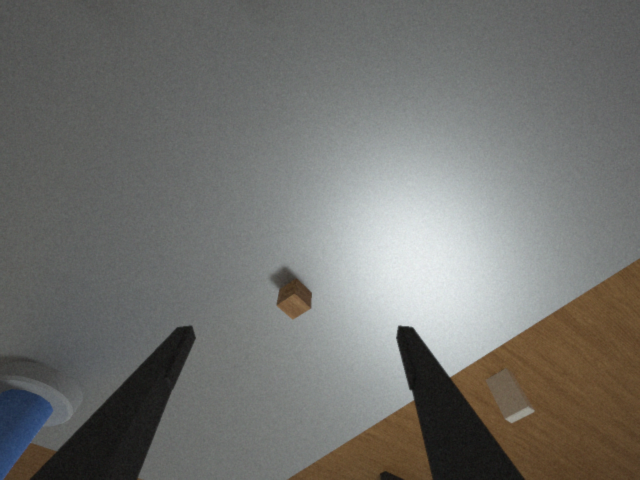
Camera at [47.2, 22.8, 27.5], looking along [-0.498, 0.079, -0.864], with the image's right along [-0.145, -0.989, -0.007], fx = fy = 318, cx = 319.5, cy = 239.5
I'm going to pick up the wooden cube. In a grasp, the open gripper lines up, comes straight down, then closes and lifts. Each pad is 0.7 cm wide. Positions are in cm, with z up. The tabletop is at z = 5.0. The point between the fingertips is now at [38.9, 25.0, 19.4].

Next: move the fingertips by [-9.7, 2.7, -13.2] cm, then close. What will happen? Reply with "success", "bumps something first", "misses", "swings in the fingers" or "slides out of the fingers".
success

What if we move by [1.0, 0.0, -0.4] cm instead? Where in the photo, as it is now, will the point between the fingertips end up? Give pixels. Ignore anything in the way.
[291, 302]

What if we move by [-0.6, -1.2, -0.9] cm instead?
[330, 321]
